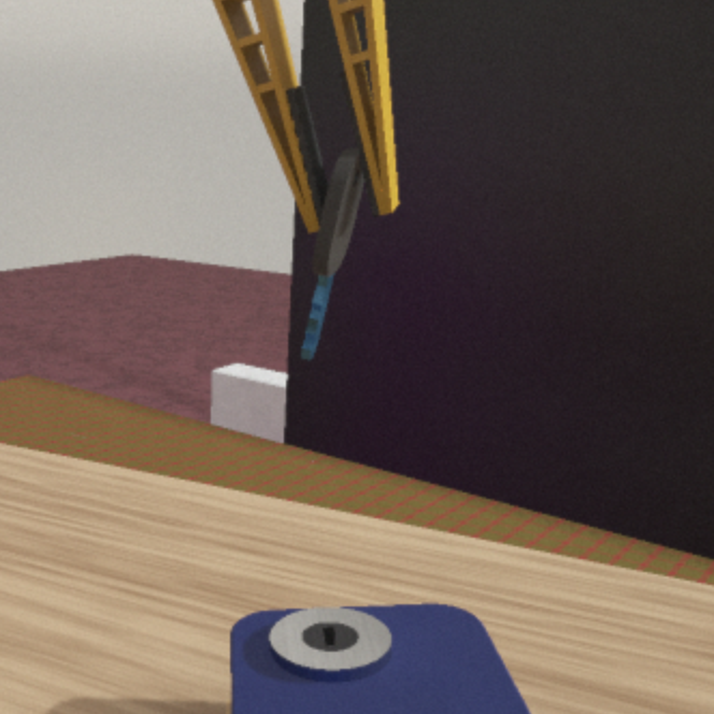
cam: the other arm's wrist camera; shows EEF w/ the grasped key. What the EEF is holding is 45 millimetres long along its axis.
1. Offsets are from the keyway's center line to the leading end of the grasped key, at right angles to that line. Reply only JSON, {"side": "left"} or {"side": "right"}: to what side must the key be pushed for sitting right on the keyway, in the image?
{"side": "right"}

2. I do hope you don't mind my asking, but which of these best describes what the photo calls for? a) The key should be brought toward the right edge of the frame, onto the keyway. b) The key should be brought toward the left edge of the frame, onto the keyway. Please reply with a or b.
a

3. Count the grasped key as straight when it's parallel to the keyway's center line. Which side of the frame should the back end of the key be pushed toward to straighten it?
Left

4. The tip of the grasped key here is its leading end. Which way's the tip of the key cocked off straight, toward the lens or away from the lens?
Away
